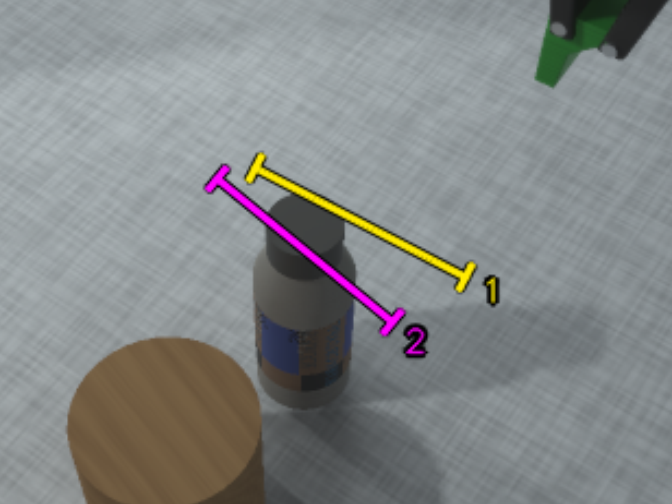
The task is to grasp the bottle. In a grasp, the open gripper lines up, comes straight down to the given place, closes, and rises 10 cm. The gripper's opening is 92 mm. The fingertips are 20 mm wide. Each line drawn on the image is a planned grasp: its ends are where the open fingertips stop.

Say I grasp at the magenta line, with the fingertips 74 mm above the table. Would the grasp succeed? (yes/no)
yes
